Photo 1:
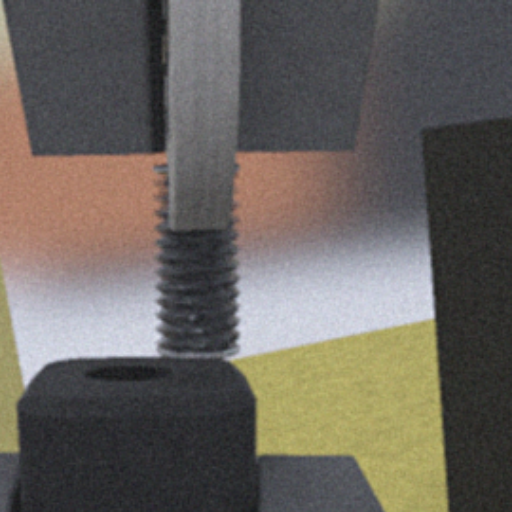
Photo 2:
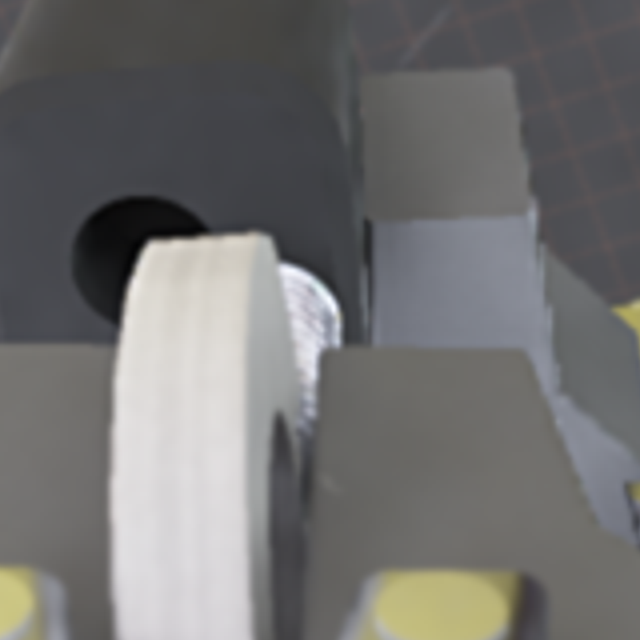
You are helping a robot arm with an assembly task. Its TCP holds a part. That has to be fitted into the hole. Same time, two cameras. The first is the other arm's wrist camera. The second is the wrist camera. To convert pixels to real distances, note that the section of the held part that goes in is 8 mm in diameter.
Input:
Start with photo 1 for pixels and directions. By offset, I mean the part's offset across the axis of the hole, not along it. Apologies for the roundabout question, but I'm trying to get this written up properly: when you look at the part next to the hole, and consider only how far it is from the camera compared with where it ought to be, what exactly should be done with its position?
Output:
Move it farther from the camera
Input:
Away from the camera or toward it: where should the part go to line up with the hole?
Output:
Away from it
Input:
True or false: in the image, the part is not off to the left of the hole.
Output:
True
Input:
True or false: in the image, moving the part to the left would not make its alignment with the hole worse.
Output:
True
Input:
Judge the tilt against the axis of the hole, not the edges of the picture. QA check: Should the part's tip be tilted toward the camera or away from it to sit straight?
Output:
The tip should be tilted 2° toward the camera.
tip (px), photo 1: (198, 352)
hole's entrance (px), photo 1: (128, 373)
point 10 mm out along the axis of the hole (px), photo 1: (125, 266)
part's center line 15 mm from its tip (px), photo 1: (196, 182)
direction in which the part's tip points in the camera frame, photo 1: [0.02, 0.95, 0.30]
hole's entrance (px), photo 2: (145, 264)
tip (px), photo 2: (268, 323)
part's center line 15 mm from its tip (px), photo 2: (254, 470)
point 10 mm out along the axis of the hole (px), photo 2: (126, 345)
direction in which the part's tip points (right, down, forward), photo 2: [0.00, -0.47, 0.88]
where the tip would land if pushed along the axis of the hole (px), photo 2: (270, 304)
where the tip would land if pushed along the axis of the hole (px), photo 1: (198, 378)
